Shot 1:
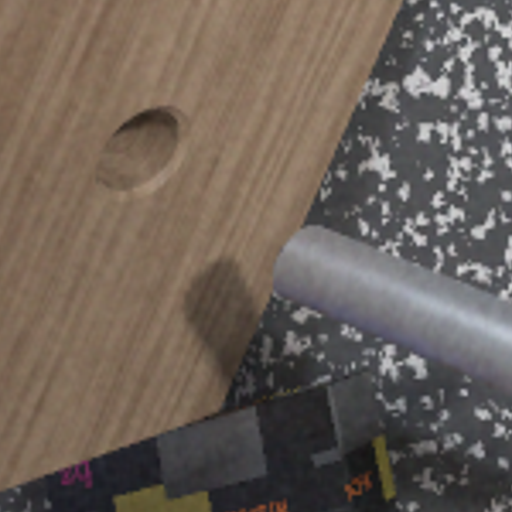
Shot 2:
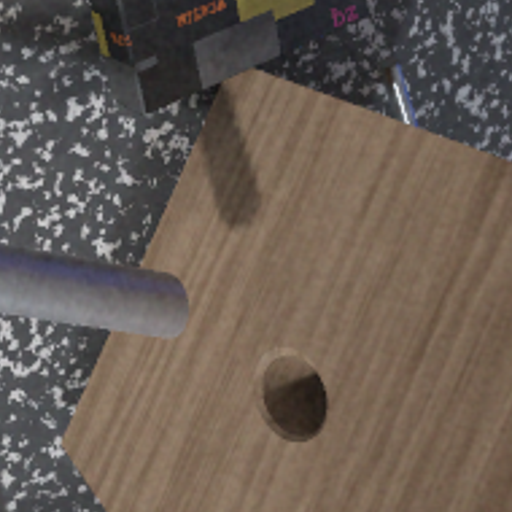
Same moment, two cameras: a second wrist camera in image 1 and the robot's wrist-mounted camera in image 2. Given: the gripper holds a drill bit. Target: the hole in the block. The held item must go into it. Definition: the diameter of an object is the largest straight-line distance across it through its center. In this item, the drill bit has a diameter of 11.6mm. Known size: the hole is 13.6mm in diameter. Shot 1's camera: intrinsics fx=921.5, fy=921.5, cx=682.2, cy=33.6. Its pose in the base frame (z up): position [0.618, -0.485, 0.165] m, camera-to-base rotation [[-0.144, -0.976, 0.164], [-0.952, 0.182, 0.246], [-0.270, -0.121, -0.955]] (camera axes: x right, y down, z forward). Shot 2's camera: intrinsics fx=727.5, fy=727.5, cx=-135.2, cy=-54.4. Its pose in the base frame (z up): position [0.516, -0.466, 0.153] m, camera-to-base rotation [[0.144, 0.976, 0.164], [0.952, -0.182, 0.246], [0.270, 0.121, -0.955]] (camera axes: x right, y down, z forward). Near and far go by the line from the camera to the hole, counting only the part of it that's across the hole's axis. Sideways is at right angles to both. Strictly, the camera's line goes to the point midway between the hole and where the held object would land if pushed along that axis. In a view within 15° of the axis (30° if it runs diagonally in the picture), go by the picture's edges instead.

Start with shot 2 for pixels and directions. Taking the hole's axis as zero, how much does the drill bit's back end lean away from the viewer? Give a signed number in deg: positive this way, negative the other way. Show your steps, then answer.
If it were straight, the drill bit would be seen about 44° from end-on
It's seen about 48° from end-on
Its back end leans 48 - 44 = 4° away from the viewer, so its leading end points toward the viewer
=> 4

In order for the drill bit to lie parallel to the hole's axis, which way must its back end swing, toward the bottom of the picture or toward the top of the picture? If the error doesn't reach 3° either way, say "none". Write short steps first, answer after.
Leading end at (171, 305)
30 mm back along its center line: (38, 283)
If it were straight, that would be at (48, 265)
The difference has a component of 20.0 px toward the bottom of the picture
At about 5.87 px/mm, that's 20.0 / 5.87 = 3.4 mm
Its back end leans asin(3.4 / 30) = 7° that way, so its leading end points toward the top of the picture
=> up

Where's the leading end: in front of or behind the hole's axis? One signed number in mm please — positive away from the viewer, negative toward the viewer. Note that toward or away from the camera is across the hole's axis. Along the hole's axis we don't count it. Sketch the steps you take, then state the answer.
Shot 2: leading end at (171, 305), hole at (289, 393)
Shot 1: leading end at (294, 258), hole at (145, 153)
Let g be the gap along the axis, d the offset away from shot 2's camera, and s the offset downward in shot 2
s ≈ -8.8 mm
In shot 2 it looks 20.0 mm out along the axis: 0.6 g + 0.8 d + 0.03 s = 20.0
In shot 1 it looks 1.7 mm across the axis (down is positive): -0.71 d - 0.7 s = 1.7
Solving: g = 25.4 mm, d = 6.3 mm
=> 6.3

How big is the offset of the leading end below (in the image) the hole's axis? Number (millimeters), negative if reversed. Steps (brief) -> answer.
Leading end at (171, 305), hole at (289, 393)
Gap along the axis ≈ 25.3 mm
Pushed straight in, it lands at (264, 335)
Its miss has a component of 48.5 px toward the top of the picture
Scale that way ≈ 5.54 px/mm
Offset = 48.5 / 5.54 = 8.8 mm
=> -8.8

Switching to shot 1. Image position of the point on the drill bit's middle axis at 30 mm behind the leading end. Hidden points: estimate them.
(462, 328)

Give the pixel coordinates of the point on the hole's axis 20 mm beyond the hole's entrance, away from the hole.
(241, 212)

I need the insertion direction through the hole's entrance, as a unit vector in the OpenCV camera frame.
[-0.87, -0.39, 0.30]

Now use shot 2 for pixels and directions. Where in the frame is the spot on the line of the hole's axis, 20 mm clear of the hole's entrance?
(213, 370)

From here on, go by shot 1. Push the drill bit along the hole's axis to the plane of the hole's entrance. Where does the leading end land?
(177, 186)

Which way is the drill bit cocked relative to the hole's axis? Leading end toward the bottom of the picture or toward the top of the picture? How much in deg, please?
down, 7°

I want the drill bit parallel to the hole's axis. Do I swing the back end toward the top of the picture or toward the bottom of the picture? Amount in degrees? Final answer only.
down, 7°
